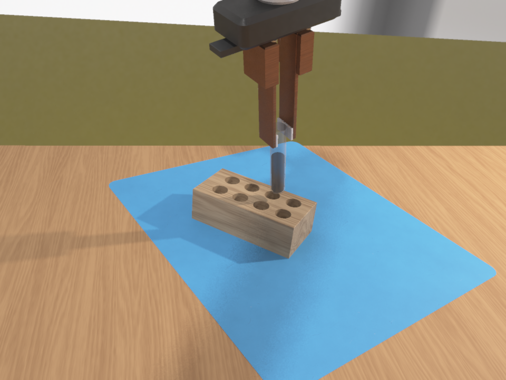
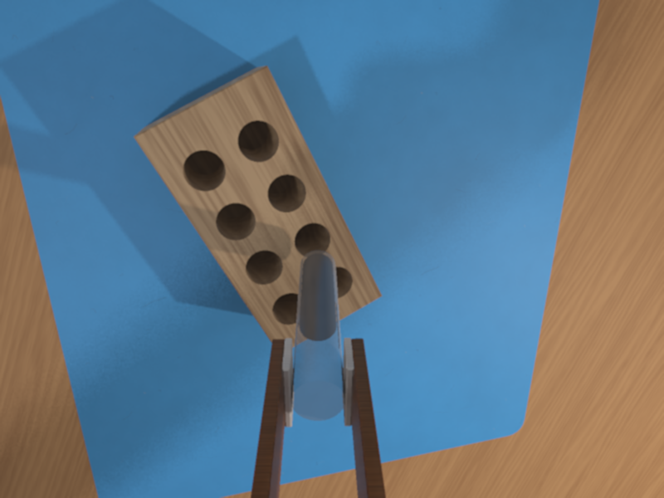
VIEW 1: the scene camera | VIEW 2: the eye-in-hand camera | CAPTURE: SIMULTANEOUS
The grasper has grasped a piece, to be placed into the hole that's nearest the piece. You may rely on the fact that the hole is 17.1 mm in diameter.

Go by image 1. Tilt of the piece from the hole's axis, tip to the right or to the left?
right

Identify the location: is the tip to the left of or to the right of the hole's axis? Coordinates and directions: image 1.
right

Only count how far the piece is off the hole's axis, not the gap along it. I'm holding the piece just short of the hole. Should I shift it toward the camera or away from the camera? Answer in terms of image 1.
I should shift it away from the camera.

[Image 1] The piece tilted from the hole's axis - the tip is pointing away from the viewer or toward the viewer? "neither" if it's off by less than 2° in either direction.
away

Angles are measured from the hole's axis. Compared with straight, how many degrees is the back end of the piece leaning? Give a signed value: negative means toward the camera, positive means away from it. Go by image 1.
-13.5°
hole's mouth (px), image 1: (272, 195)
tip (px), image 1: (277, 189)
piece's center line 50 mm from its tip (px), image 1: (277, 152)
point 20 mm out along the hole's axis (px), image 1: (274, 179)
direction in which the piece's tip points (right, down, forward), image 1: [0.02, 0.72, 0.69]
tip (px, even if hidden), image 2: (317, 264)
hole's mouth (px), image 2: (312, 240)
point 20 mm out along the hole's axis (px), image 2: (322, 255)
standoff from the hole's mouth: 11.4 mm
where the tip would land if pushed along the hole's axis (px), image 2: (312, 255)
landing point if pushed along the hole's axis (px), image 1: (276, 198)
